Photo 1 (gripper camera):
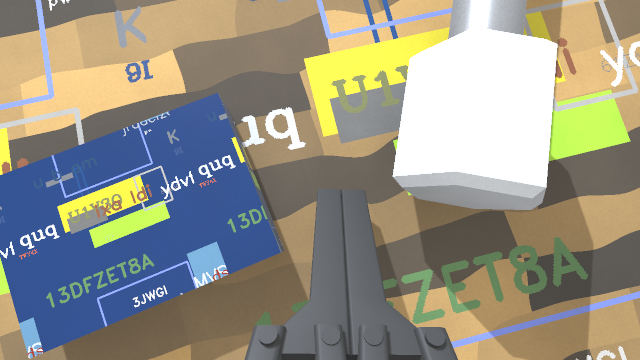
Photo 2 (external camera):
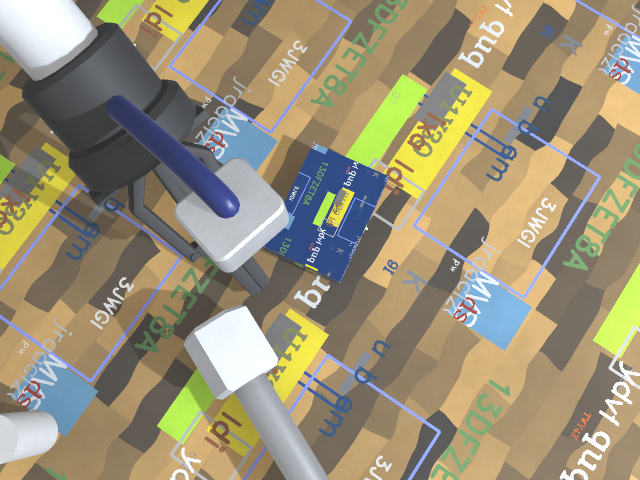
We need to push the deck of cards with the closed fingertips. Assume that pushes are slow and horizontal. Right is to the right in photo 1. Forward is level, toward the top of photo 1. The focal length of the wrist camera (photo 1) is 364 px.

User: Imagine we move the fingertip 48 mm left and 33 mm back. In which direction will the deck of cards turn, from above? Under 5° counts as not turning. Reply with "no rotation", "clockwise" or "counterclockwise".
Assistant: clockwise

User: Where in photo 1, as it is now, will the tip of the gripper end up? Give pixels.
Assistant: [202, 294]

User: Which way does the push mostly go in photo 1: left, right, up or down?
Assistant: left

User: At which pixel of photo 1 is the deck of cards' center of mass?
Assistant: [140, 218]

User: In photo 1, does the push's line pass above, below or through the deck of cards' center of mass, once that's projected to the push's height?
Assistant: Below it
